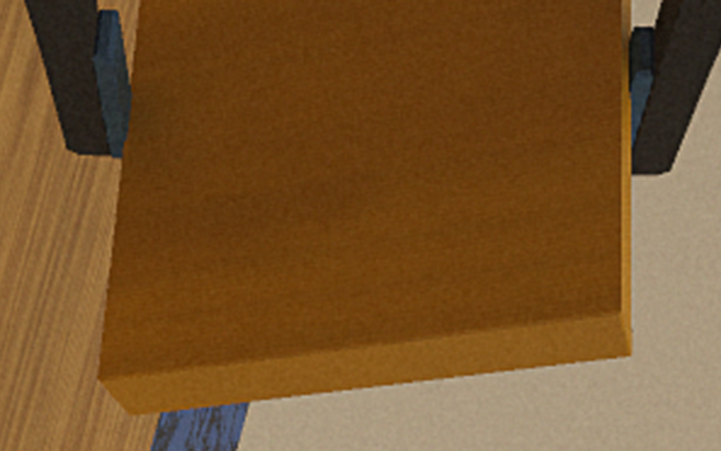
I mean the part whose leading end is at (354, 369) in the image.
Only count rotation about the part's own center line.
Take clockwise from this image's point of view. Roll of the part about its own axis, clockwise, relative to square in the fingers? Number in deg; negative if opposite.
-18
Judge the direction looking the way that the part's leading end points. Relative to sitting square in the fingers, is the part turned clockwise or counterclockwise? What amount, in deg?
18° clockwise
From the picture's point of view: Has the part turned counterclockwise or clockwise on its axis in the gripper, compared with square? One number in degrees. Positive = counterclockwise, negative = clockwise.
18
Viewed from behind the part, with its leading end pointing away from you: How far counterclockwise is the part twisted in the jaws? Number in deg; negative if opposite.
-18
